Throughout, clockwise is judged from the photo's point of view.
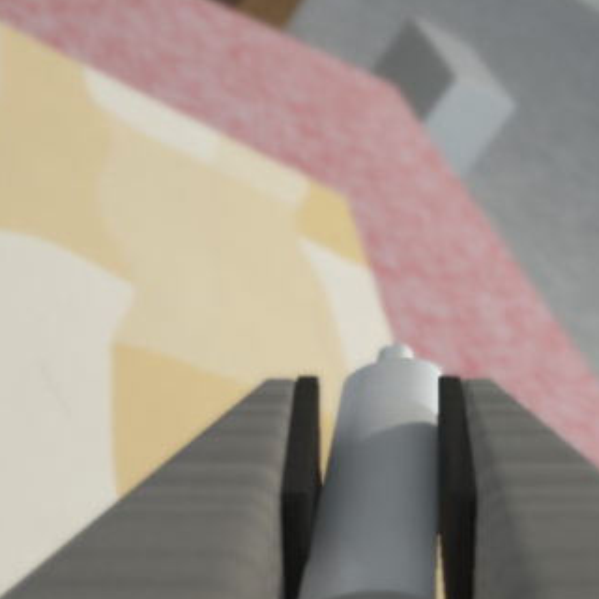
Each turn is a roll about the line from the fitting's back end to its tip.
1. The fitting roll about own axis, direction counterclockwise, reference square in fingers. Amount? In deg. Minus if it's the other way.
11
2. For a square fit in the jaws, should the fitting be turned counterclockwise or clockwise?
clockwise
